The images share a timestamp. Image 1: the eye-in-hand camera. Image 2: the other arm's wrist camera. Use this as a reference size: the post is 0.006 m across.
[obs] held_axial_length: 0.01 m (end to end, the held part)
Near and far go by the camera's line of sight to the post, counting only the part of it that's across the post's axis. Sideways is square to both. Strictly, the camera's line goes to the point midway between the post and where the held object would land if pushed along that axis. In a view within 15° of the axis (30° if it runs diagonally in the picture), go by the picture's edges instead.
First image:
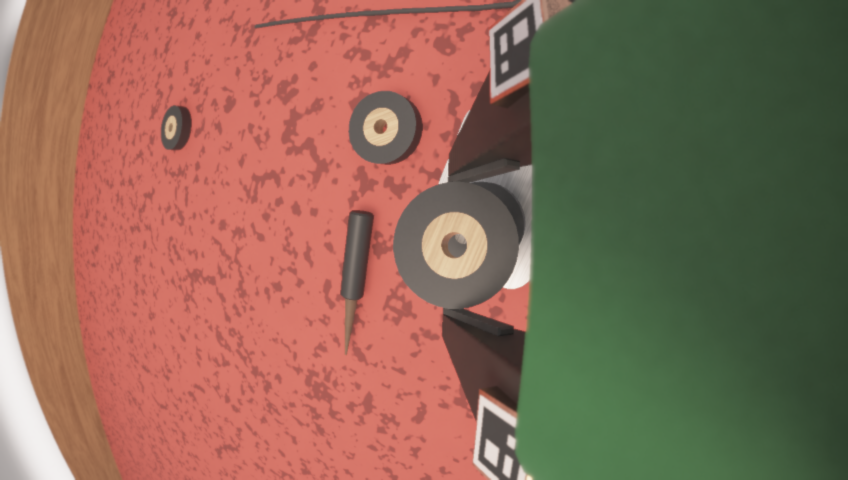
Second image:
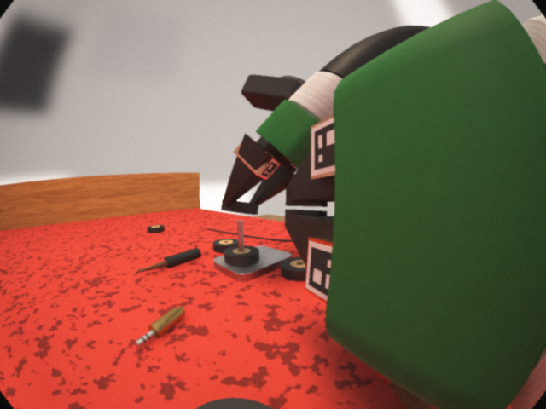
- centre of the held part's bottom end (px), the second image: (239, 212)
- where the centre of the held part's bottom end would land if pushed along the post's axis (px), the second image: (239, 221)
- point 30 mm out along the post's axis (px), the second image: (238, 189)

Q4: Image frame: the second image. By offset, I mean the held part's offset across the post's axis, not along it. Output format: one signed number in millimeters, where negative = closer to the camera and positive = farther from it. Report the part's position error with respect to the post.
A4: -2.3

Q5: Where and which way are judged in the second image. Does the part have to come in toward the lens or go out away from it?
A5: out
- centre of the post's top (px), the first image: (463, 234)
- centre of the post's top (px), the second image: (239, 220)
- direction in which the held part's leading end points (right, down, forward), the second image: [-0.13, 0.99, -0.03]
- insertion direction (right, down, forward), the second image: [0.02, 0.99, 0.10]

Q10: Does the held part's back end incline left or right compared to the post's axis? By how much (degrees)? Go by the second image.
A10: right, 9°

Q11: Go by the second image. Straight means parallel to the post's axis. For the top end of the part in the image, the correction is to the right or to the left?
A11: left
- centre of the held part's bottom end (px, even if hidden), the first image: (459, 245)
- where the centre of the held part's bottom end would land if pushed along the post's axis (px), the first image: (465, 241)
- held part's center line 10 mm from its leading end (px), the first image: (454, 245)
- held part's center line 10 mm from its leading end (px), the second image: (240, 202)
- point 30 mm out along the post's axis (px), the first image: (435, 250)

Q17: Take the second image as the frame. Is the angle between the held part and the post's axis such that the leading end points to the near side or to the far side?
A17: near side

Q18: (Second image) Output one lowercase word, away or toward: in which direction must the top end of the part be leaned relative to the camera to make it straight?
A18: toward
